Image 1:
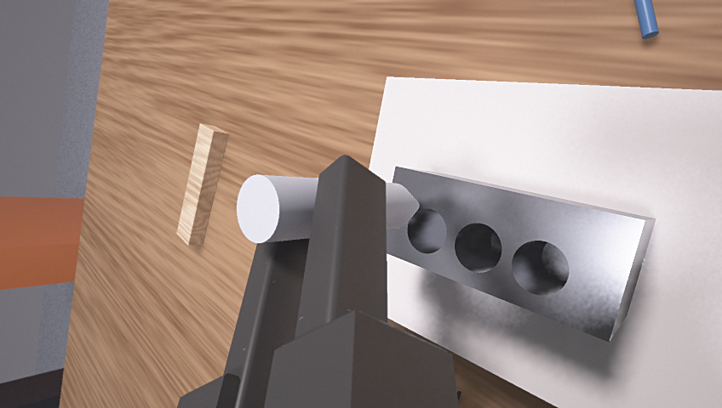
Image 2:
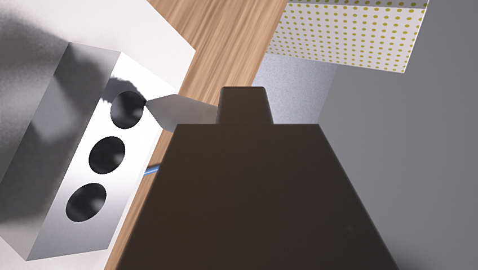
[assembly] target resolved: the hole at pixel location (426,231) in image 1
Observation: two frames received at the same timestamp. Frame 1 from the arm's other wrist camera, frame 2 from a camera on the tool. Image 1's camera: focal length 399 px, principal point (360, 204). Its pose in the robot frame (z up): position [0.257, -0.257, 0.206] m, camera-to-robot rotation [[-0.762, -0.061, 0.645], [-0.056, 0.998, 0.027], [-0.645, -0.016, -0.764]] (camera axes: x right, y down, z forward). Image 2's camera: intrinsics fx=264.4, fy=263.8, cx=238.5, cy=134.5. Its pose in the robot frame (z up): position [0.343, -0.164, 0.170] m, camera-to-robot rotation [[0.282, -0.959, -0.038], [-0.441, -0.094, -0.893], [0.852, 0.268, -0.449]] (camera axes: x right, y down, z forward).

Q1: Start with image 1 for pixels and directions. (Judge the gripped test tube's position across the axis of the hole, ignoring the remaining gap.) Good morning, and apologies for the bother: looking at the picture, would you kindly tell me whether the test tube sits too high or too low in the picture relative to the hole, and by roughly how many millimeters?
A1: Too high, by 9.7 mm
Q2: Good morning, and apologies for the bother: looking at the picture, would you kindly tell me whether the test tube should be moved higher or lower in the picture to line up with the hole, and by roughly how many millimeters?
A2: Lower, by 9.7 mm
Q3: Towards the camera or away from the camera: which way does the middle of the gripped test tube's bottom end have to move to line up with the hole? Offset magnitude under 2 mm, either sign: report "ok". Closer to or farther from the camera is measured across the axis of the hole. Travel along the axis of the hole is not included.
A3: towards
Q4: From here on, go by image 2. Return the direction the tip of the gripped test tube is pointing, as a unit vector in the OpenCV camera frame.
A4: [-0.83, -0.29, 0.47]
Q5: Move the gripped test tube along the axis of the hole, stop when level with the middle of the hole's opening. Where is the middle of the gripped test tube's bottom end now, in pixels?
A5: (147, 103)
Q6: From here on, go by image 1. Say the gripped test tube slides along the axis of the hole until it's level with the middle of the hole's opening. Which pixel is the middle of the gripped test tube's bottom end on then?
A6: (416, 205)
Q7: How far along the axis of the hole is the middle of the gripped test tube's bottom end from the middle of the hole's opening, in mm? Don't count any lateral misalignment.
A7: 1.3 mm
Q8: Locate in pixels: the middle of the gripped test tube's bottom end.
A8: (414, 205)
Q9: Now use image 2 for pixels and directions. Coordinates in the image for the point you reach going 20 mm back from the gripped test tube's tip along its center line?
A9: (180, 115)
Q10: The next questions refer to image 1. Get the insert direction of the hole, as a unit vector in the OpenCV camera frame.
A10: [0.65, 0.02, 0.76]
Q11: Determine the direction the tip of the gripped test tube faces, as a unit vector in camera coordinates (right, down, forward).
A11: [0.62, -0.01, 0.78]
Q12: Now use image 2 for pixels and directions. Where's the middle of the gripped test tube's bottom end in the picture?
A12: (149, 104)
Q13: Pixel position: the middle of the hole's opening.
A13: (128, 110)
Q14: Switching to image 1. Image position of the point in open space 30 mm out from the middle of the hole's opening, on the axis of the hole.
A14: (377, 234)
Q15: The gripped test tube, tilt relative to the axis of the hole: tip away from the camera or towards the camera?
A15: away
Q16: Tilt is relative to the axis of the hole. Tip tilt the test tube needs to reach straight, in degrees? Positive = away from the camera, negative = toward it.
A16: -1.5°
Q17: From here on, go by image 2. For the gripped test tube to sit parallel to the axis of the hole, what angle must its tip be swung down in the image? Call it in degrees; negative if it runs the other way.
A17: 1.7
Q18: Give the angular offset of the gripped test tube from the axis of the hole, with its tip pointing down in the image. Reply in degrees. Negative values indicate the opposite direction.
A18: -1.7
